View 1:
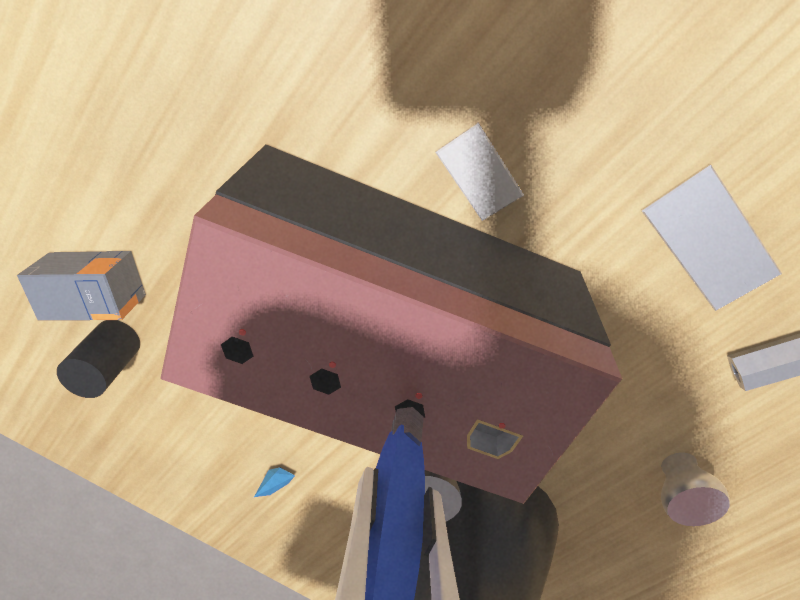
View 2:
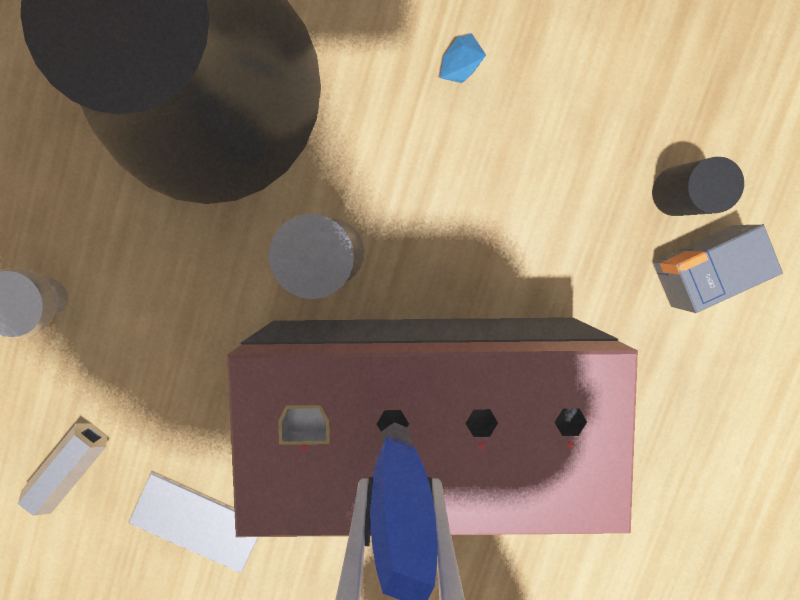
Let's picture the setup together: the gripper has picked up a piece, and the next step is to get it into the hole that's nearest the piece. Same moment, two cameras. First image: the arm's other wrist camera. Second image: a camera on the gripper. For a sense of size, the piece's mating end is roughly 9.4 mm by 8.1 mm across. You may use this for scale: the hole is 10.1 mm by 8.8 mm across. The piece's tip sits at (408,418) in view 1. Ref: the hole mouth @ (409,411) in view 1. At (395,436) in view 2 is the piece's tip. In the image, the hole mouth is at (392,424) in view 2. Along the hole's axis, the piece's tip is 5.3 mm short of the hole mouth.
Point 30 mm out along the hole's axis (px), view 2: (391,463)
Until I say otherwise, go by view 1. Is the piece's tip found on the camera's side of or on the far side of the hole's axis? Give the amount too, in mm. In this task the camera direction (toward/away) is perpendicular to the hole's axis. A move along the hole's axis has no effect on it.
2 mm to the camera's side
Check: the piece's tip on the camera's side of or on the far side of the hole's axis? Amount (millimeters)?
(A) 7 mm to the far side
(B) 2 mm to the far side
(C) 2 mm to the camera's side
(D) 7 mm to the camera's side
C
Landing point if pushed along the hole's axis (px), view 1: (409,406)
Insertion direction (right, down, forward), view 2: [0.00, -0.11, 0.99]
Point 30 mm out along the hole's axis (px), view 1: (402,491)
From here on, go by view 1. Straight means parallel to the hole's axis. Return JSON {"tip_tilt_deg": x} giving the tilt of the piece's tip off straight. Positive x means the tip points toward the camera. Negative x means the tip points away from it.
{"tip_tilt_deg": -3}
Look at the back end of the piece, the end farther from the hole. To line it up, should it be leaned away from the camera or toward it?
Away
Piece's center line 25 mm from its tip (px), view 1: (399,482)
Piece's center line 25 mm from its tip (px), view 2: (399,476)
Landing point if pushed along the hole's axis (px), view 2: (396,430)
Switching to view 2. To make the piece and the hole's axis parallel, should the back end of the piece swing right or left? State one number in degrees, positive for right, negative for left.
-2
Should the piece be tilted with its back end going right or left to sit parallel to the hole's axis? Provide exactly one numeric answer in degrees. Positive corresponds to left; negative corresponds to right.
2
